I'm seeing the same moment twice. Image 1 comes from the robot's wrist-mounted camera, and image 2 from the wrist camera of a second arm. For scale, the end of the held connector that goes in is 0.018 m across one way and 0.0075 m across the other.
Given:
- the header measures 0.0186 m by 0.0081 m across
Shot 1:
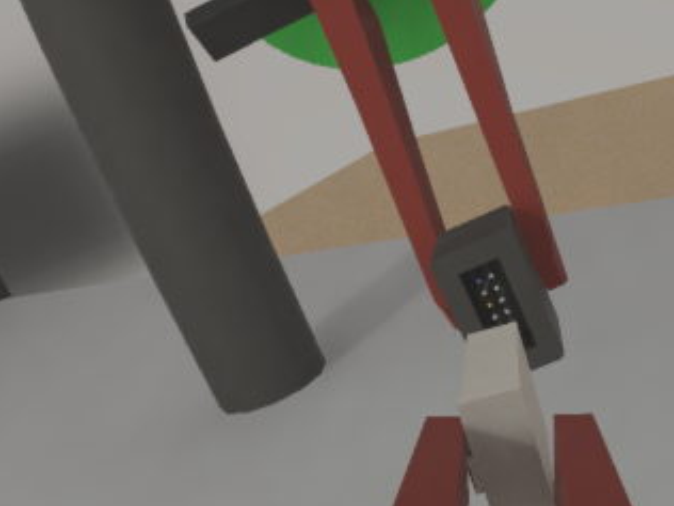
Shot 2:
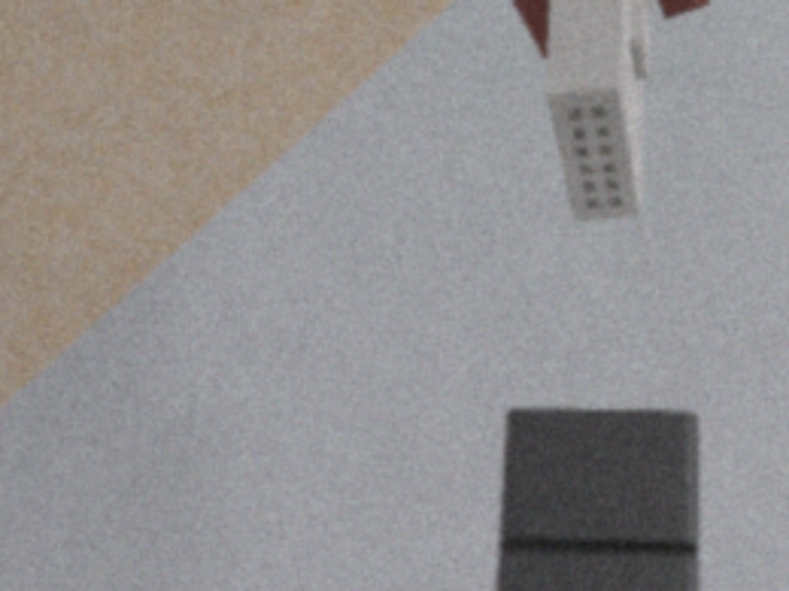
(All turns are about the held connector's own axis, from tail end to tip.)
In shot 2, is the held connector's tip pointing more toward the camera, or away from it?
toward
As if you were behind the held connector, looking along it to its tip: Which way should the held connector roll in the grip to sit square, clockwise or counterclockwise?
clockwise
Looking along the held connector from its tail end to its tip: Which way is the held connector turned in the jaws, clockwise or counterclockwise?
counterclockwise
